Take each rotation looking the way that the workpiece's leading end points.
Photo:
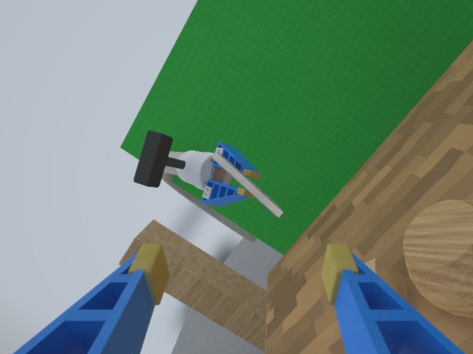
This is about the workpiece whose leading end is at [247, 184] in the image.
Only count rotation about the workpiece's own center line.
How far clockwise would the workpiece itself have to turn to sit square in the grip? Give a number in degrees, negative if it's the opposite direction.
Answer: +26
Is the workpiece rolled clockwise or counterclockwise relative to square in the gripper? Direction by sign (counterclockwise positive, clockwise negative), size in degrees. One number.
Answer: +26
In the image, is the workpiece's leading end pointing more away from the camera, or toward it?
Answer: Toward
